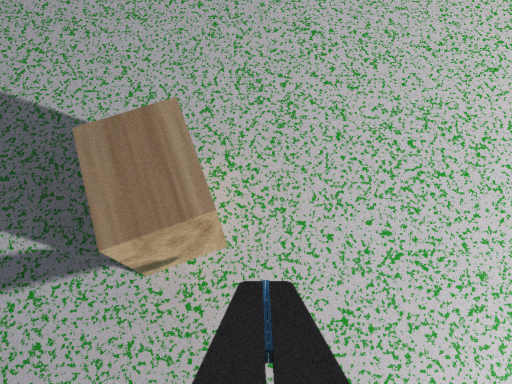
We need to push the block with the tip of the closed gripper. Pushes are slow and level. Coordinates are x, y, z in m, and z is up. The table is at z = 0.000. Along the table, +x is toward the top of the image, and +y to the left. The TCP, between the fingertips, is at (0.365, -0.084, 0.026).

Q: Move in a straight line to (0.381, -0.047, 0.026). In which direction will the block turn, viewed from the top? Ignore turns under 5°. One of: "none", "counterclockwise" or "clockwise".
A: clockwise

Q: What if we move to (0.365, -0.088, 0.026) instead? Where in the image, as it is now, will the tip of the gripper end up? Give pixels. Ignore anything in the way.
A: (279, 285)

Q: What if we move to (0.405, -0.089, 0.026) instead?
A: (279, 161)
